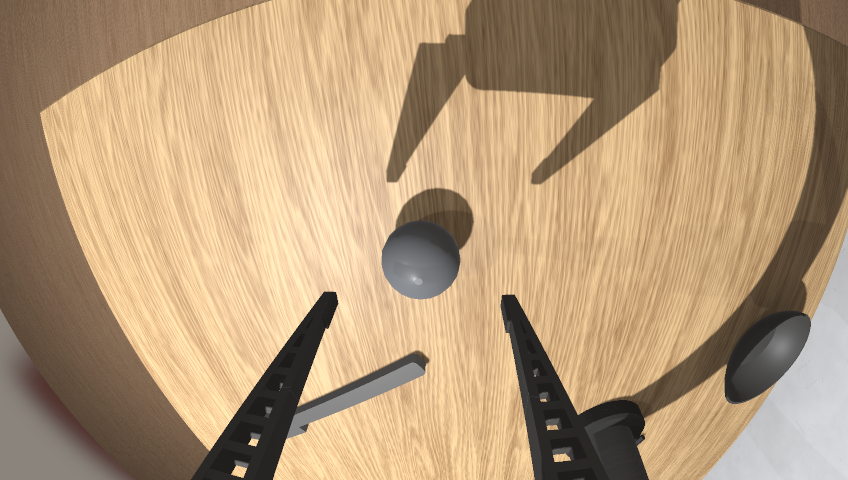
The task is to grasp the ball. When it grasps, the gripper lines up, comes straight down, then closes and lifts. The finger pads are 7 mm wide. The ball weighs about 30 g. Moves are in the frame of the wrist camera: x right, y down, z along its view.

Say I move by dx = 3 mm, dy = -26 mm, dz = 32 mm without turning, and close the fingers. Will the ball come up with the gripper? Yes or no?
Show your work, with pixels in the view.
Open fingertips: (355, 241) and (493, 242)
Their height above the table: 32 mm
Way in: clear.
The fingers overlap it by 9 mm from their tips.
They meet a corner or a slope.
That's too steep for friction to hold.
Answer: No
